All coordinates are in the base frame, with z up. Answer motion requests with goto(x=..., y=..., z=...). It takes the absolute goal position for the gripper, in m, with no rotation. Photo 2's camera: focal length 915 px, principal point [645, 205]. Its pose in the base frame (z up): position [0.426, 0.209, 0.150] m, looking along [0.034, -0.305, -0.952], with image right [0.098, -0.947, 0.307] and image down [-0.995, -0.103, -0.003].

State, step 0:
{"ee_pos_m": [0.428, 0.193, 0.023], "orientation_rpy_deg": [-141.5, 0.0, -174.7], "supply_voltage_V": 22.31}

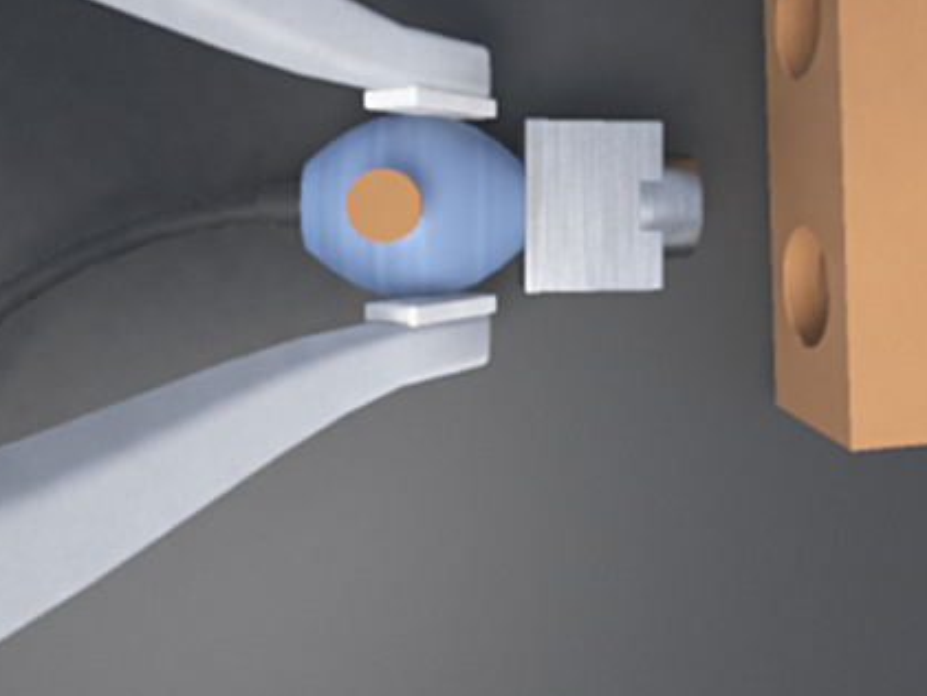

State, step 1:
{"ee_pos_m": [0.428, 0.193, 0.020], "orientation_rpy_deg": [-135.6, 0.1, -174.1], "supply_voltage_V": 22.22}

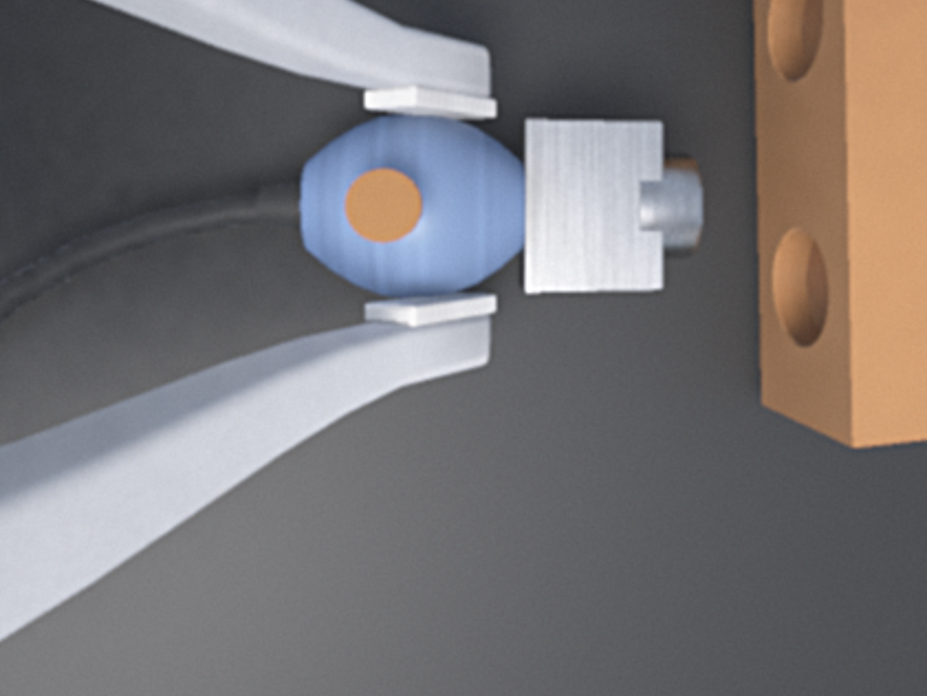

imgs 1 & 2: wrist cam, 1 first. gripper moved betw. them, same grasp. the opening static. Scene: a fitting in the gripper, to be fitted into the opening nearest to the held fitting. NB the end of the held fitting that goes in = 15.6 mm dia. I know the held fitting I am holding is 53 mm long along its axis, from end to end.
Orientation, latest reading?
[-135.6, 0.1, -174.1]
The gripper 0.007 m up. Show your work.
Now at [0.428, 0.193, 0.020]
Move by [0.000, 0.000, 0.007]
x: 0.428 + 0.000 = 0.428
y: 0.193 + 0.000 = 0.193
z: 0.020 + 0.007 = 0.027
Answer: goto(x=0.428, y=0.193, z=0.027)
